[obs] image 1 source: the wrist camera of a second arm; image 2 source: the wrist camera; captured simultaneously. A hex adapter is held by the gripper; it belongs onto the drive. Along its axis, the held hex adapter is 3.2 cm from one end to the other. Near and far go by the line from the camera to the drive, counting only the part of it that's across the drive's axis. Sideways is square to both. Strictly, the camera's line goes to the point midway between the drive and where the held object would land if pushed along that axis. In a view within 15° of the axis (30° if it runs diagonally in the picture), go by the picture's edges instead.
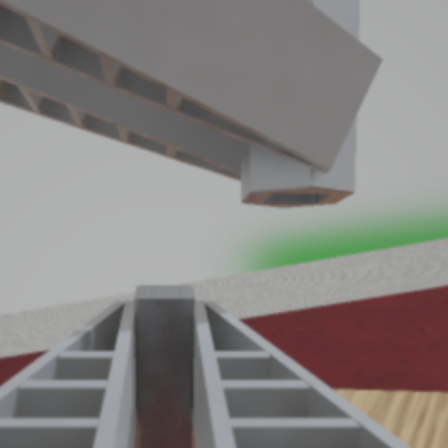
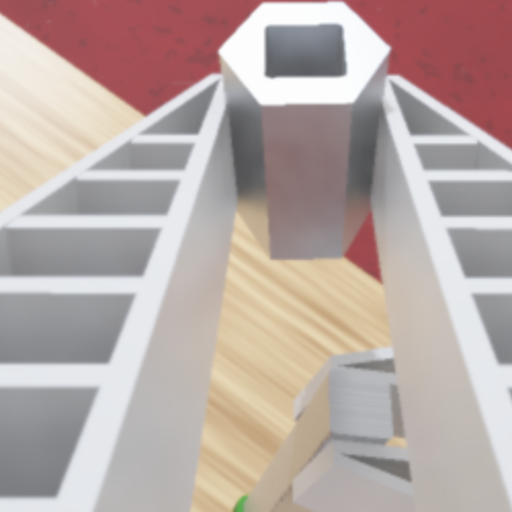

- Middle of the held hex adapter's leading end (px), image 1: [295, 199]
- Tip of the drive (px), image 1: [164, 291]
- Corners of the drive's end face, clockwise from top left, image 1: [136, 285], [192, 285], [195, 298], [134, 298]
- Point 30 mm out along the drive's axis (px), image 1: [164, 91]
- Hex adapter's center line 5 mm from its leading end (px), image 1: [295, 169]
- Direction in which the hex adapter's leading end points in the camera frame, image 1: [0.00, 1.00, 0.09]
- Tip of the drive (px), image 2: [360, 403]
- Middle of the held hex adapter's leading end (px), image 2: [304, 211]
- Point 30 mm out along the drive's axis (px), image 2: [438, 302]
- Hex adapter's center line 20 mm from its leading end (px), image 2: [304, 119]
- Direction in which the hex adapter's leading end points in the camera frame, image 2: [0.00, 0.67, 0.75]
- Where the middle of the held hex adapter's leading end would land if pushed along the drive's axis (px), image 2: [283, 259]
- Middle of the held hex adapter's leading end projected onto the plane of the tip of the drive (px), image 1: [290, 276]
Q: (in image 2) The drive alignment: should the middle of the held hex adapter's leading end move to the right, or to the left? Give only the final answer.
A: Right
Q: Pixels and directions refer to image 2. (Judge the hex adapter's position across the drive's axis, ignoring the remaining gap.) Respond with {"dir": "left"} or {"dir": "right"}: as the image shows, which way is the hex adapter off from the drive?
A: {"dir": "left"}
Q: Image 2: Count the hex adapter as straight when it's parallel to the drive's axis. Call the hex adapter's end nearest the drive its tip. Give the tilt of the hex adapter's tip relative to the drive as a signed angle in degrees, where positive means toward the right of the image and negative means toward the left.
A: +13°
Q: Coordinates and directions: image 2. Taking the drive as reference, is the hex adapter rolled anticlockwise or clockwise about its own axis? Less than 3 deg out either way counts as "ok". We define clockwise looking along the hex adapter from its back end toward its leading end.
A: ok
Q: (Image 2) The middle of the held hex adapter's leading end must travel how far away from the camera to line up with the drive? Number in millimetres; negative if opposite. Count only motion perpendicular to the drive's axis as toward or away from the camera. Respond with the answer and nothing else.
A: -14.7
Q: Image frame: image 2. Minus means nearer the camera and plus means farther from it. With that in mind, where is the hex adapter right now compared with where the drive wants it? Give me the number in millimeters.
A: +14.7 mm
